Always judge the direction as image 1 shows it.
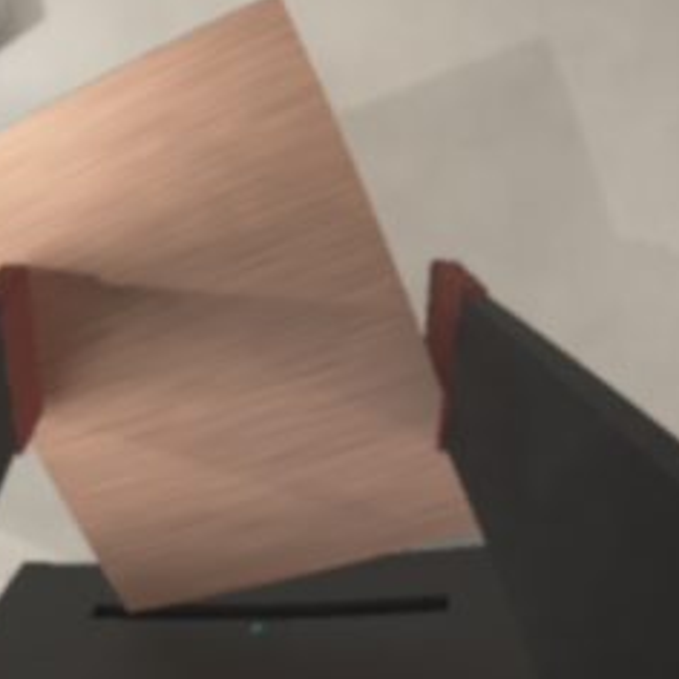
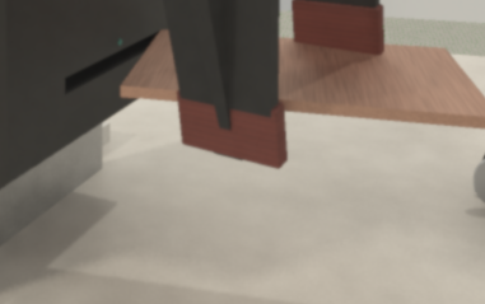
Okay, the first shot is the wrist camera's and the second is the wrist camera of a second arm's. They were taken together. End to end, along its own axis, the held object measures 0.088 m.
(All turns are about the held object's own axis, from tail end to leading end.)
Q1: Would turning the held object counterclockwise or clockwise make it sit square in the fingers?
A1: Counterclockwise

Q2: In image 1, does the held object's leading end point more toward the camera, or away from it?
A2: Away
